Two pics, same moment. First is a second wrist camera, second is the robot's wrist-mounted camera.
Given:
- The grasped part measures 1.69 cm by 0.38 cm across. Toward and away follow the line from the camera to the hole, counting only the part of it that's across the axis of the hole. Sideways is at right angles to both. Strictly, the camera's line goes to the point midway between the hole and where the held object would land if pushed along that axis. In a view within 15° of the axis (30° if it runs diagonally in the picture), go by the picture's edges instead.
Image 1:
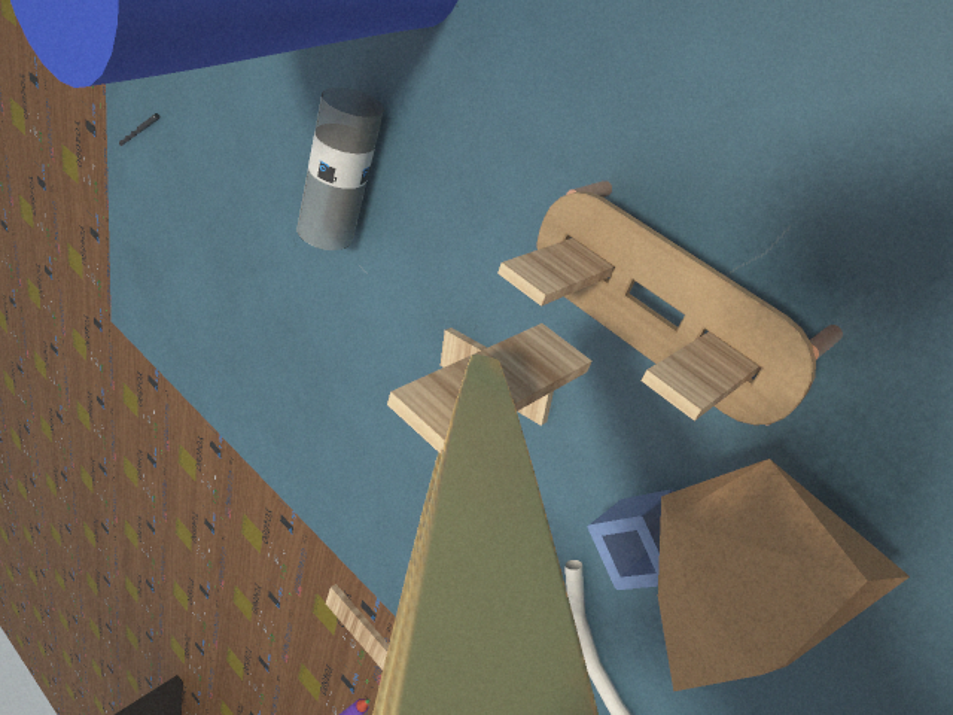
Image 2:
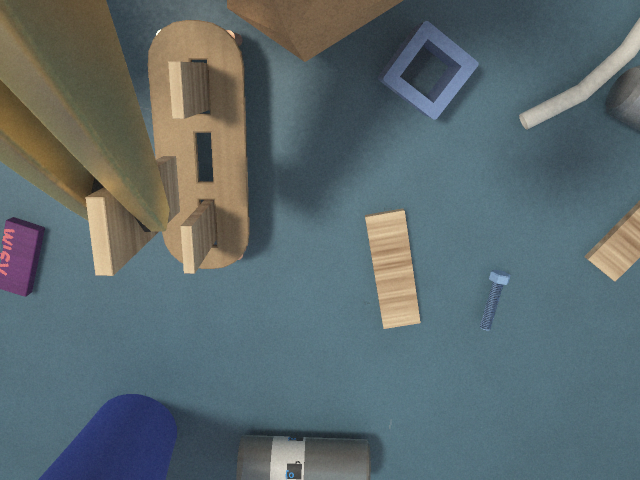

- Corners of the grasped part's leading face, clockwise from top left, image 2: (163, 155), (176, 155), (180, 211), (168, 211)
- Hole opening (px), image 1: (653, 305)
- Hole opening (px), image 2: (204, 158)
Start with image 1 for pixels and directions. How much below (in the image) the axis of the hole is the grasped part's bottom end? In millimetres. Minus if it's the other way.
-1
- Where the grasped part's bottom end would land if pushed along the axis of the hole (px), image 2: (203, 160)
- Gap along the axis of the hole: 44 mm
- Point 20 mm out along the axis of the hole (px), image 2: (191, 167)
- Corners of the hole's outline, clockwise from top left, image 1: (631, 279), (684, 315), (675, 331), (623, 295)
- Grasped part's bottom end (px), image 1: (564, 347)
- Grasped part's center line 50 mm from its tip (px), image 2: (106, 232)
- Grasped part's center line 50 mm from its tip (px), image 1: (427, 416)
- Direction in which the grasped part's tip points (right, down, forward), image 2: [0.01, -0.30, 0.95]
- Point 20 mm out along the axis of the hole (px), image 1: (616, 324)
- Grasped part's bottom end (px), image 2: (172, 183)
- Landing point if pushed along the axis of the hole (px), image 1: (651, 303)
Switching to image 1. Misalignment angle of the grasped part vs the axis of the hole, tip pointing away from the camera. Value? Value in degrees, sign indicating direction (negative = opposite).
0
